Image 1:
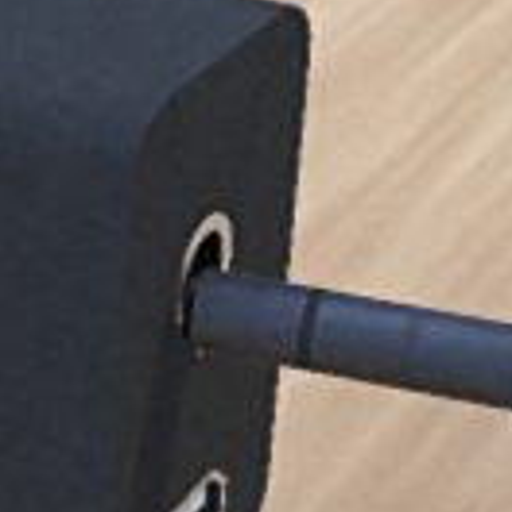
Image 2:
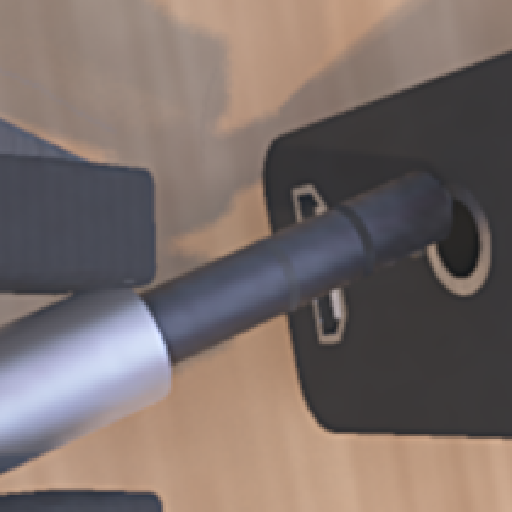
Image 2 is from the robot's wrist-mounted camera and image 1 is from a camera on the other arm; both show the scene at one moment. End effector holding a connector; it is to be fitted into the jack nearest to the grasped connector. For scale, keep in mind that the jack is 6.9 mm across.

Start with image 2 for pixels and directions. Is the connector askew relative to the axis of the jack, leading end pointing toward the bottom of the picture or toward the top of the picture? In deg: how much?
up, 11.9°
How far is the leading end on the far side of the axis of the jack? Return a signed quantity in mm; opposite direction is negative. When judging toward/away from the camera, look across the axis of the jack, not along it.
+1.2
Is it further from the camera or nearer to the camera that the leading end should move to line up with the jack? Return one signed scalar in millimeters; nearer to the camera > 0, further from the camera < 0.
+1.2
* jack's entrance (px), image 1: (203, 272)
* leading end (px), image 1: (189, 306)
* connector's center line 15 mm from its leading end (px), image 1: (386, 343)
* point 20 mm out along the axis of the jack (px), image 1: (450, 345)
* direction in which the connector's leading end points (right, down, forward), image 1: [-0.94, -0.18, 0.28]
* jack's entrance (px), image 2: (457, 239)
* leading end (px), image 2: (436, 201)
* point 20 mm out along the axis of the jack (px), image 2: (248, 280)
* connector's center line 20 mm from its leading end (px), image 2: (241, 290)
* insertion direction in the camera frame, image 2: [0.91, -0.21, 0.36]
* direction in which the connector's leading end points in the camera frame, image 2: [0.85, -0.41, 0.33]
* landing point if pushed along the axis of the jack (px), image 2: (442, 200)
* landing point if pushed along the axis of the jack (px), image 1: (181, 303)
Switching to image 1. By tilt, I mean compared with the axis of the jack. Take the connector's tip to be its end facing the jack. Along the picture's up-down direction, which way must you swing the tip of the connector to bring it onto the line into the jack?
Upward
